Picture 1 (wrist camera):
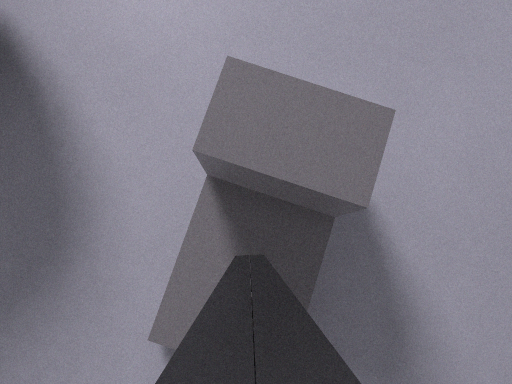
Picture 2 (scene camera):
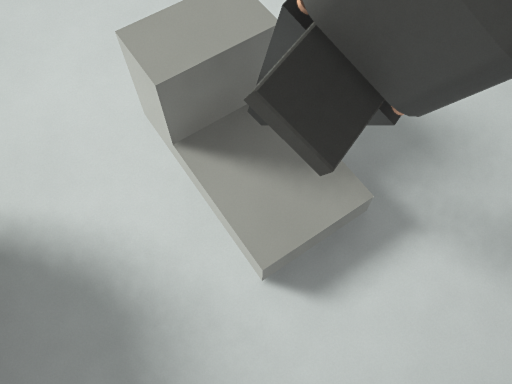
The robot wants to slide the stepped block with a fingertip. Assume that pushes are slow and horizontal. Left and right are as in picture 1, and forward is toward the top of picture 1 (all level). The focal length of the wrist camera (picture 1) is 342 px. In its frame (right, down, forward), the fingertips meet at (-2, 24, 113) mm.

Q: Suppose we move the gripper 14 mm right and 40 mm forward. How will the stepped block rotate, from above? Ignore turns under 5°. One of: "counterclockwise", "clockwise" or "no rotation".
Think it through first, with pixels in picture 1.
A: The push goes from (249, 263) to (289, 144).
In picture 1, it goes mostly up.
The center of mass is at (270, 198). Projected to the push's height, it's at (275, 188).
The push's line passes through the center of mass.
Pushing up, through the center of mass, slides it with almost no turn.
Answer: no rotation

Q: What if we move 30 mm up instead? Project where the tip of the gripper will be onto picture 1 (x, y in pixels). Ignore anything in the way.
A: (250, 270)

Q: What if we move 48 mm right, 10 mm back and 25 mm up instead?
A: (435, 309)

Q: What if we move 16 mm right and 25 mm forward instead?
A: (296, 189)

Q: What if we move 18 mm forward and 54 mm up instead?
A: (252, 180)

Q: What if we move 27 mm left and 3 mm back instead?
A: (168, 272)

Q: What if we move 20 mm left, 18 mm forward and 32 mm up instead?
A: (167, 196)
